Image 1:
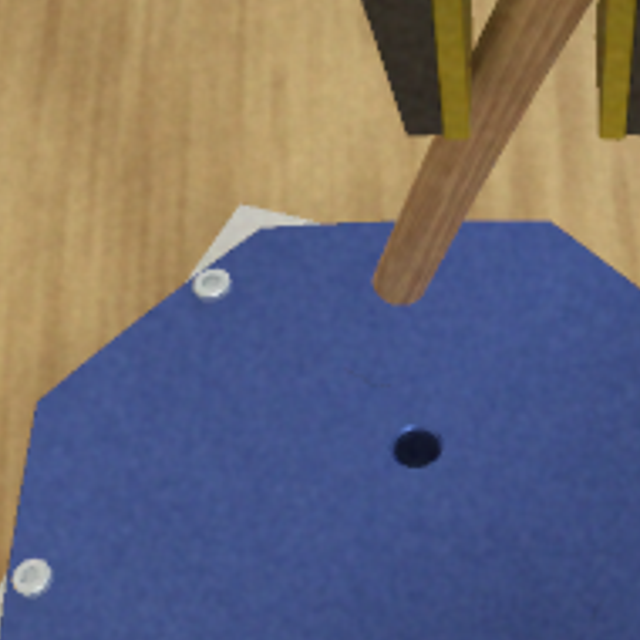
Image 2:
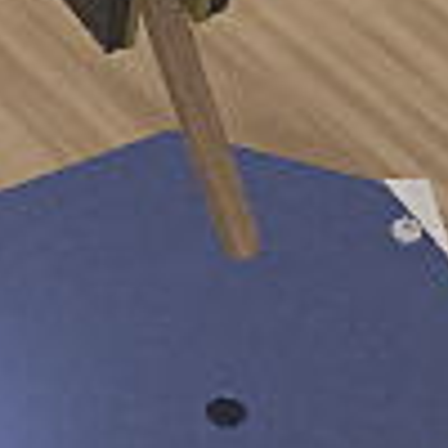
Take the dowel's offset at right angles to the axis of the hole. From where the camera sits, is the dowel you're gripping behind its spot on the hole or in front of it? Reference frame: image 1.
In front

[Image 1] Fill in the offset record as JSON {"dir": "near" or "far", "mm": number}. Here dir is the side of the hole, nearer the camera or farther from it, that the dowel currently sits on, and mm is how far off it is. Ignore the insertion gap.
{"dir": "near", "mm": 3.0}

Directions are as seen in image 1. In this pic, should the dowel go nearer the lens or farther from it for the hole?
Farther

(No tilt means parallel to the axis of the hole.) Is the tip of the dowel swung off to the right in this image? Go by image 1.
No.

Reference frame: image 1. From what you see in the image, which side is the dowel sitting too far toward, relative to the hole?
The right

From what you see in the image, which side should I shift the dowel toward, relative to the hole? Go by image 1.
The left

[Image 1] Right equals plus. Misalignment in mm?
0.8 mm

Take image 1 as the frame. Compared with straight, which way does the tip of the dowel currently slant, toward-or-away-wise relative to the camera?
Away from the camera
